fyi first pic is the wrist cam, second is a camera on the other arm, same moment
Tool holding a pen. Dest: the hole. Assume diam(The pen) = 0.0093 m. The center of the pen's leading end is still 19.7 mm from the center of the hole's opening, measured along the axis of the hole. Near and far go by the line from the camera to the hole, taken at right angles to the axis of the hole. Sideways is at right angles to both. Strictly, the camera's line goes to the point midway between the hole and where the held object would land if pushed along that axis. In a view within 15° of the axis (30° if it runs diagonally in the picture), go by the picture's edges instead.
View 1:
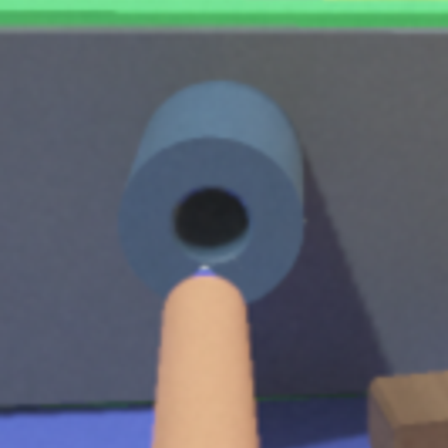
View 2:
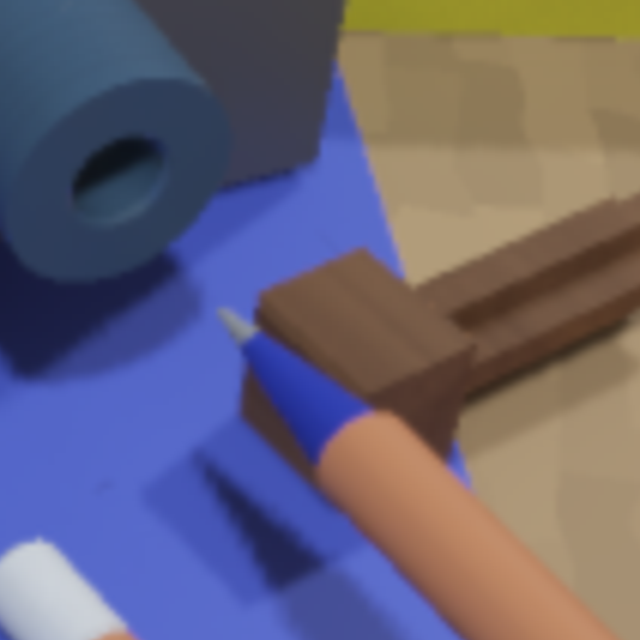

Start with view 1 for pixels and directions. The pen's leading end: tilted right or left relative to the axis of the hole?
left
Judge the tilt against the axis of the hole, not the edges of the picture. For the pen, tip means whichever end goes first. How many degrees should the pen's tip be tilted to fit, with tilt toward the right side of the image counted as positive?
2°
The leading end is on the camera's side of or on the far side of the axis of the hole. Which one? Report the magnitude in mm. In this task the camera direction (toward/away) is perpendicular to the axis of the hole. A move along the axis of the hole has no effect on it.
0 mm
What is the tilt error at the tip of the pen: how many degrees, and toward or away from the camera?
5° away from the camera
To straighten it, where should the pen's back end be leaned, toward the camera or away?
It should be leaned away from the camera.
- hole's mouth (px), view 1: [211, 224]
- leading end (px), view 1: [204, 269]
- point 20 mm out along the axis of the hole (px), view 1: [204, 269]
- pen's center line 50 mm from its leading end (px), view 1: [205, 387]
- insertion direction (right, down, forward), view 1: [-0.18, -0.26, 0.95]
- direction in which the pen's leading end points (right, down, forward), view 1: [-0.23, -0.19, 0.95]
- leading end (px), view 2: [220, 310]
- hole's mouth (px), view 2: [120, 181]
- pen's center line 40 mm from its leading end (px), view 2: [488, 588]
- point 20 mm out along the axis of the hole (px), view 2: [222, 312]
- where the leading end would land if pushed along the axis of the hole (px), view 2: [120, 181]
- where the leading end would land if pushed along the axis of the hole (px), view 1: [211, 225]
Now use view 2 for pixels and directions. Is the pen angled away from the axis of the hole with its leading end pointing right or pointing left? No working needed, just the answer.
left
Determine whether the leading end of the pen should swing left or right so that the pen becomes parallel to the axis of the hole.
right
